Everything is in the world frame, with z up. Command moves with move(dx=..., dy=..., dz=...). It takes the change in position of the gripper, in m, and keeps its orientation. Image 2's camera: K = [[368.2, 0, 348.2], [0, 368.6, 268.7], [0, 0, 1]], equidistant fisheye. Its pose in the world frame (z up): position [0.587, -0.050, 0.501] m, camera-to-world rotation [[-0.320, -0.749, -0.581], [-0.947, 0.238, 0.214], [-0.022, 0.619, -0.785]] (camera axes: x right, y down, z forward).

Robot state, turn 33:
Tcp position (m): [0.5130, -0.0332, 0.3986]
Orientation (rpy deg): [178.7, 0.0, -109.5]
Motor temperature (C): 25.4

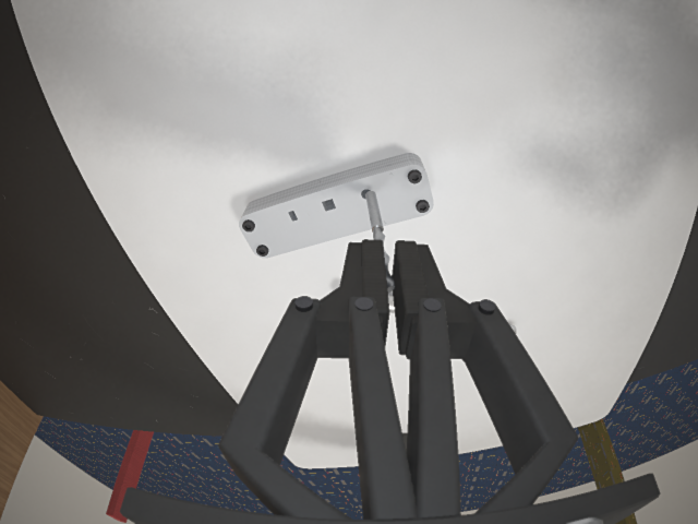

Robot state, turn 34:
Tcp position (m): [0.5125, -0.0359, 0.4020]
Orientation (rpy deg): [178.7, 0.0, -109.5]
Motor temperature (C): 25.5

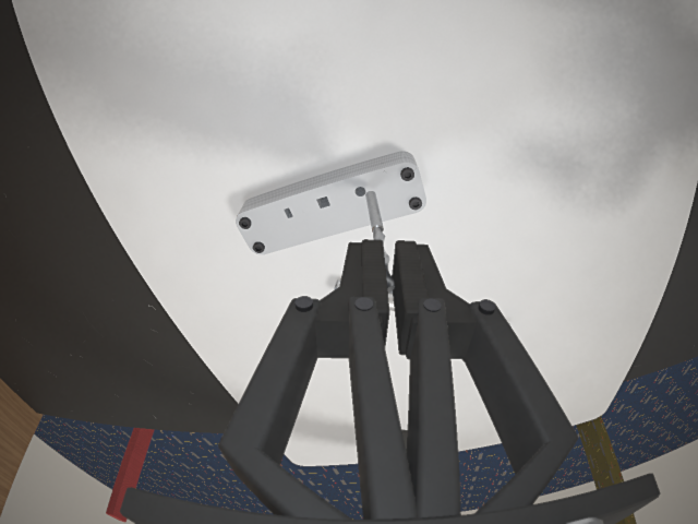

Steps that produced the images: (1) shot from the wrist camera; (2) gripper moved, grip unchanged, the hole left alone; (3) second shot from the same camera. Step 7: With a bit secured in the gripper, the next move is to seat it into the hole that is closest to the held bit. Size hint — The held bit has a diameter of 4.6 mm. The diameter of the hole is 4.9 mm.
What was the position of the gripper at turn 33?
[0.5130, -0.0332, 0.3986]

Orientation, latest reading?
[178.7, 0.0, -109.5]
